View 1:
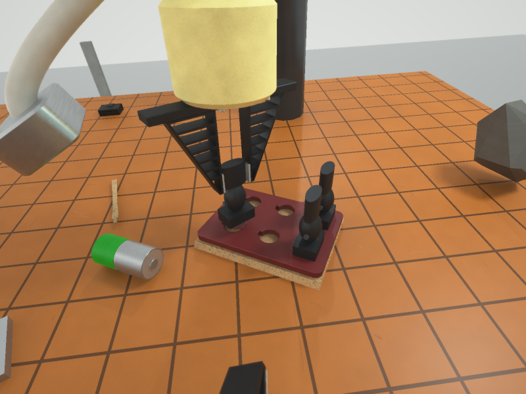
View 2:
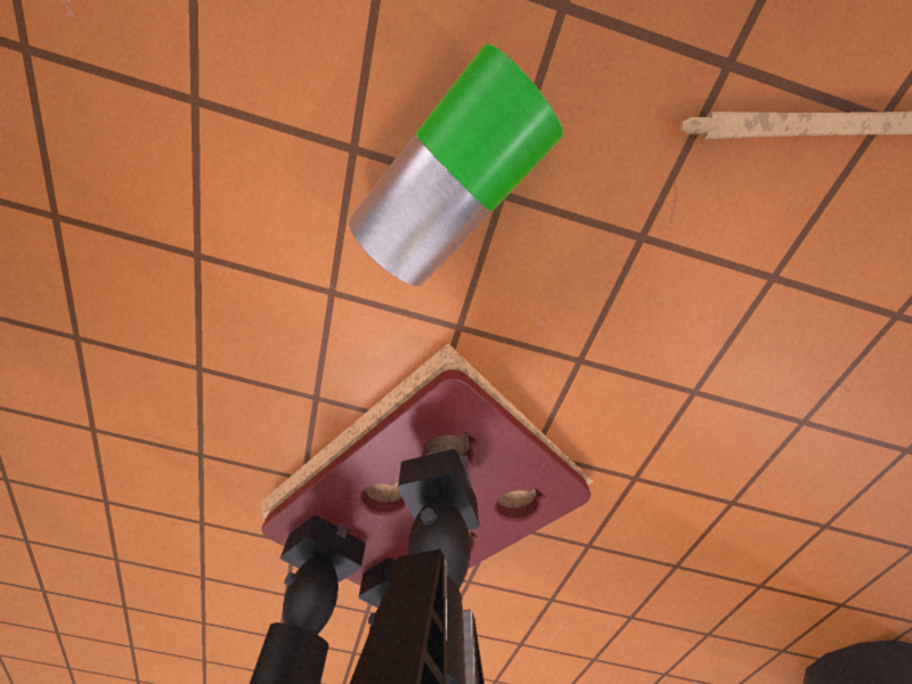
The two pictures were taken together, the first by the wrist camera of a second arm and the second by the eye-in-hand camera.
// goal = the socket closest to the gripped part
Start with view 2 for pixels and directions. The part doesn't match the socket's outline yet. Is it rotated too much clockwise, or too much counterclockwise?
It's rotated too much clockwise.
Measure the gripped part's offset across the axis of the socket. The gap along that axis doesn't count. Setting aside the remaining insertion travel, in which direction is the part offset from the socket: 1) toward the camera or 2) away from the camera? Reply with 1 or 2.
2
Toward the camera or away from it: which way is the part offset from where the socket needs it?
Away
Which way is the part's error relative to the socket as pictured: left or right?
Left
